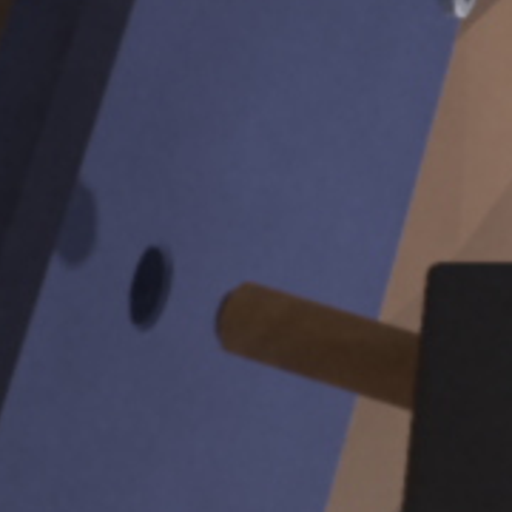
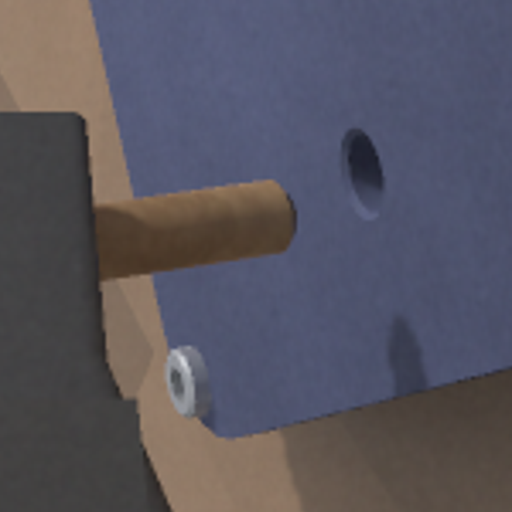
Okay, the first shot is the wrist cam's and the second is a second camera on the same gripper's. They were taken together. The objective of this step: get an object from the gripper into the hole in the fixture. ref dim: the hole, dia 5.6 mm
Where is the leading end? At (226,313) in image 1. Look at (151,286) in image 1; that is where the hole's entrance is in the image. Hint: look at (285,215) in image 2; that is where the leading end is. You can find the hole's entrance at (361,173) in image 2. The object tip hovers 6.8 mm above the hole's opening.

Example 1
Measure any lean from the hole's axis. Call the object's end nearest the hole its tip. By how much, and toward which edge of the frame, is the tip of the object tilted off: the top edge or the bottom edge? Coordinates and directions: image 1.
5° toward the top edge
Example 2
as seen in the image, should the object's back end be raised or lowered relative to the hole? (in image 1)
it should be raised.
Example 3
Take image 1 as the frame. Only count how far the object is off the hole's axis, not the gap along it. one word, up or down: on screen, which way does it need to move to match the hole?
up
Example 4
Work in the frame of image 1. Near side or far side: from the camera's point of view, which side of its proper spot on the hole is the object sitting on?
Near side
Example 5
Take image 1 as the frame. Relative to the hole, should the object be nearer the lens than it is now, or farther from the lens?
Farther
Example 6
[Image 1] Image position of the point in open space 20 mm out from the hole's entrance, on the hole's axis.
(418,342)
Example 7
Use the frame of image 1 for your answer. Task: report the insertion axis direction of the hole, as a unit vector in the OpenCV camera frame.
[-0.95, -0.17, 0.27]
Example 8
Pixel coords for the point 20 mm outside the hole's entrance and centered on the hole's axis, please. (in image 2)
(93,219)
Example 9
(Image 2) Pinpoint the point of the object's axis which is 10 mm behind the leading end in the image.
(153,234)
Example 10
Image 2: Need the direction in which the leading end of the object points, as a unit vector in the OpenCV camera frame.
[0.93, -0.08, 0.37]
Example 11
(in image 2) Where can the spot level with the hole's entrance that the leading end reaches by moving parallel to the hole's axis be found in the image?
(375,199)
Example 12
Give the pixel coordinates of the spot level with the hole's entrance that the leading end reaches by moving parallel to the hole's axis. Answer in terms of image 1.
(135,294)
